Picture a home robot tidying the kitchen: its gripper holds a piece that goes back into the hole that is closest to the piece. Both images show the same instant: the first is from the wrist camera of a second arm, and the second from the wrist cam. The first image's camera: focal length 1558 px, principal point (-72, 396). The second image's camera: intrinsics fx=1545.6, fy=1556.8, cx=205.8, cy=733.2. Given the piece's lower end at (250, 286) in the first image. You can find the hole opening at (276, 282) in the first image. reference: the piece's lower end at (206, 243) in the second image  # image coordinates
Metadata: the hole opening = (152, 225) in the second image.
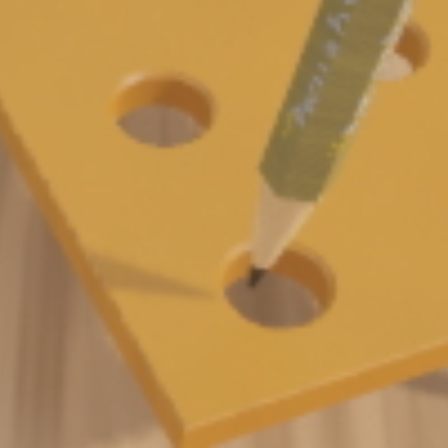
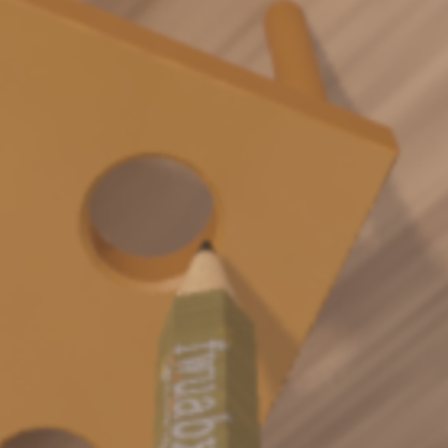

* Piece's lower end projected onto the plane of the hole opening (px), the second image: (204, 227)
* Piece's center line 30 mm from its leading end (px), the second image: (206, 381)
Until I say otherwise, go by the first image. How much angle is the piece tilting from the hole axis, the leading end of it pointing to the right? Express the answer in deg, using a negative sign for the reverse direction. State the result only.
-6
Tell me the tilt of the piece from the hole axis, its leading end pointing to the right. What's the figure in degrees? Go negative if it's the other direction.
-6
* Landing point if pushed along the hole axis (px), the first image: (246, 304)
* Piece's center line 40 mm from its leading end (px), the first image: (351, 41)
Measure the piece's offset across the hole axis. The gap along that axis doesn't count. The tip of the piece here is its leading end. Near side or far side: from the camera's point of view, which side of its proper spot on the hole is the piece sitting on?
Near side
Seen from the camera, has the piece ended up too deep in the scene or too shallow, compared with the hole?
Too shallow
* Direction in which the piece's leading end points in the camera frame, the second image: [0.00, -0.62, 0.78]
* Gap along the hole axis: 3.5 mm
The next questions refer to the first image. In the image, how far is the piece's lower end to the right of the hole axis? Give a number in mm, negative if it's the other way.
-2.9
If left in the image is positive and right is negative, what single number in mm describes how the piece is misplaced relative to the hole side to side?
+2.9 mm
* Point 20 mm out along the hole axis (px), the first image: (303, 170)
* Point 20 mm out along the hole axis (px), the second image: (159, 327)
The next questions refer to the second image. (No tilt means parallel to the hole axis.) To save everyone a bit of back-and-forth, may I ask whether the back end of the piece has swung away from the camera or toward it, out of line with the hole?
Toward
